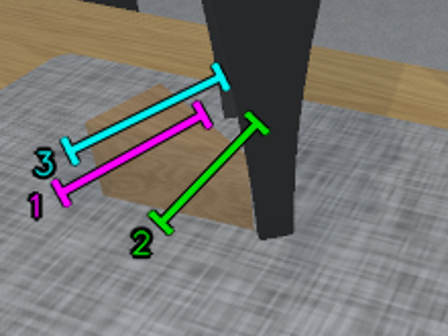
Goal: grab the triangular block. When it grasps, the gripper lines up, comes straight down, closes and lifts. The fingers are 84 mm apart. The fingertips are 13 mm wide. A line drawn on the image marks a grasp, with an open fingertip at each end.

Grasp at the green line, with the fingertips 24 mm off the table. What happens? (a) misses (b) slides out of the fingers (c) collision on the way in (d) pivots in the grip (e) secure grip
e
